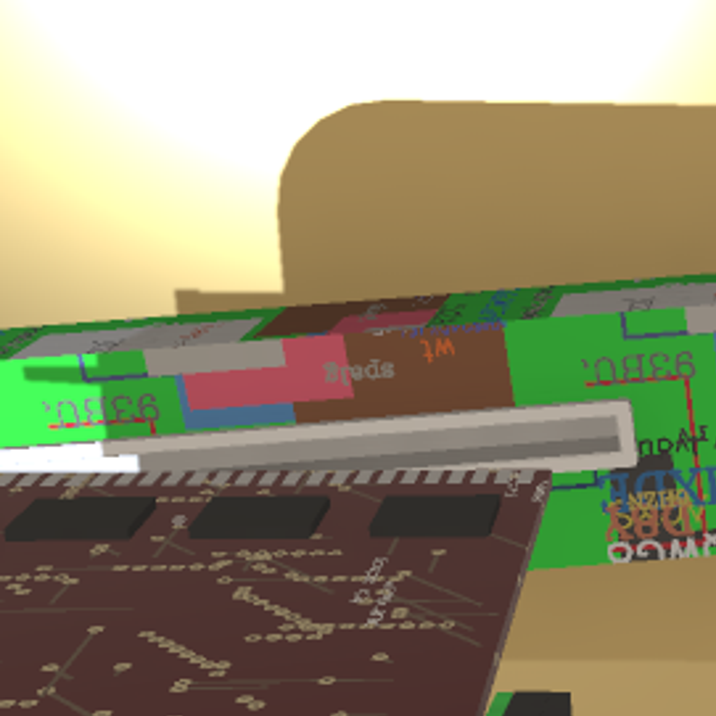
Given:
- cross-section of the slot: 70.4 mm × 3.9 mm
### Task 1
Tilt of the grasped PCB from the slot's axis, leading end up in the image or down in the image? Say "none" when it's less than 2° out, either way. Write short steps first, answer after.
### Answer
Leading end at [158, 479]
30 mm back along its center line: [41, 609]
If it were straight, that would be at [19, 611]
The difference has a component of 1.9 px up in the image
At about 12.8 px/mm, that's 1.9 / 12.8 = 0.1 mm
Its tail end leans asin(0.1 / 30) = 0° that way
Answer: none
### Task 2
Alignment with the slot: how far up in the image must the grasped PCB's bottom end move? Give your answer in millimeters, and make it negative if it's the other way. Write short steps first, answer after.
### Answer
Leading end at [158, 479], slot at [286, 461]
Gap along the axis ≈ 34.7 mm
Pushed straight in, it lands at [270, 371]
Its miss has a component of 90.4 px up in the image
Scale that way ≈ 9.14 px/mm
Offset = 90.4 / 9.14 = 9.9 mm
Answer: -9.9
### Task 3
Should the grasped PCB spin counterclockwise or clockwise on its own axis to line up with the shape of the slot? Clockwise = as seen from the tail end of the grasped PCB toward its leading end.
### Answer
Counterclockwise
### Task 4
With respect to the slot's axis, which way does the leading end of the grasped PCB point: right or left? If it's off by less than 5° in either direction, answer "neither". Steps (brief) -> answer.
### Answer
Leading end at [158, 479]
30 mm back along its center line: [41, 609]
If it were straight, that would be at [19, 611]
The difference has a component of 21.6 px right
At about 13.93 px/mm, that's 21.6 / 13.93 = 1.6 mm
Its tail end leans asin(1.6 / 30) = 3° that way, so its leading end points left
Answer: neither
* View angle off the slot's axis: 24°
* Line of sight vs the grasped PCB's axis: 24°
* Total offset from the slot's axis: 9.9 mm
